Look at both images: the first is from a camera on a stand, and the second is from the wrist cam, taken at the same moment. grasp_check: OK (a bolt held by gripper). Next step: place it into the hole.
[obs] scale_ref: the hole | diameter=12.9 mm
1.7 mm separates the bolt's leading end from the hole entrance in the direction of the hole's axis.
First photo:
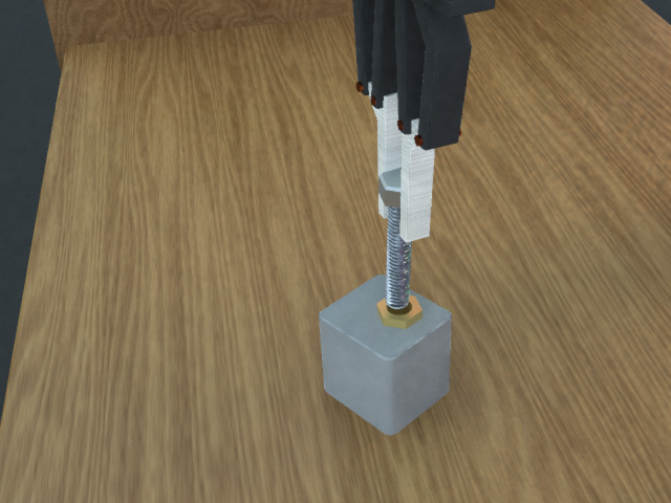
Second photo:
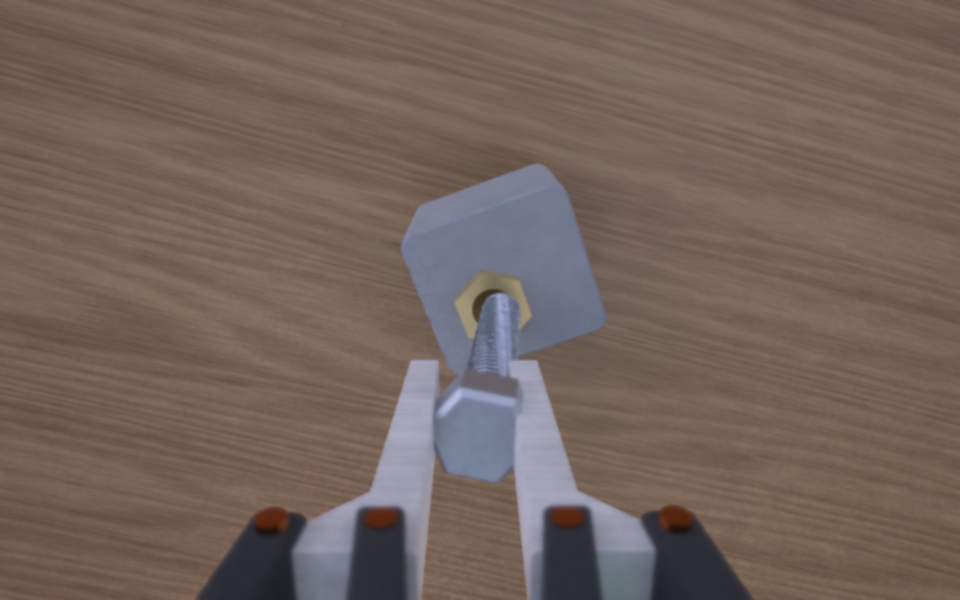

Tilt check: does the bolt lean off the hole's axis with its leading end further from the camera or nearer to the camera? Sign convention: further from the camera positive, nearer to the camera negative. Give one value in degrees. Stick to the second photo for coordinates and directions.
0.8

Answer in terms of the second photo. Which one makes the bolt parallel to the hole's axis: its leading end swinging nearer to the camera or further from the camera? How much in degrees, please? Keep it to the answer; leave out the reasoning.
0.8 deg nearer

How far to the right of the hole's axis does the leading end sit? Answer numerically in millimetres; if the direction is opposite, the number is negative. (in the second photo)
2.3

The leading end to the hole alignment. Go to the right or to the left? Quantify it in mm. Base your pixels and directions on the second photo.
2.3 mm left

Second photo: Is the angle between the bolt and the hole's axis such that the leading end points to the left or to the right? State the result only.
right

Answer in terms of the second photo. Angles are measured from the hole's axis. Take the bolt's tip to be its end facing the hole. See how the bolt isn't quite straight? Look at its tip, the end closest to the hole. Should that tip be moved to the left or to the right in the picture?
Left

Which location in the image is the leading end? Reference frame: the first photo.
[397, 301]

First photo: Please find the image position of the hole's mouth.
[399, 306]

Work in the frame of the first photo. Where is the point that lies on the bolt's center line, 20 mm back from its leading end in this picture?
[398, 272]

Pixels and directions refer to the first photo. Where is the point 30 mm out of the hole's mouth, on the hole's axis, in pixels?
[398, 258]

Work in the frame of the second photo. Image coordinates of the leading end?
[501, 311]

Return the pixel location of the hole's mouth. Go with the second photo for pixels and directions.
[493, 309]

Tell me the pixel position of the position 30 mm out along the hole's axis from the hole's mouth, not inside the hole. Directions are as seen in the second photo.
[496, 346]

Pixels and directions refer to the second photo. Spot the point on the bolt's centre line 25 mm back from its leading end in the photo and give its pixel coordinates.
[496, 341]

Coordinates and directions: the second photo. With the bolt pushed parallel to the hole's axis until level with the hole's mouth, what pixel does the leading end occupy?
[501, 309]

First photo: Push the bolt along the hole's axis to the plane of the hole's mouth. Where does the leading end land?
[397, 304]

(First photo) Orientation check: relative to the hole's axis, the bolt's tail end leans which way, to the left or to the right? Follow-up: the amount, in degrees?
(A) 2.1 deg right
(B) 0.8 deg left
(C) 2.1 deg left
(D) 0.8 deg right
A

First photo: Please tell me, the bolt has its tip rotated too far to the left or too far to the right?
Too far to the left.
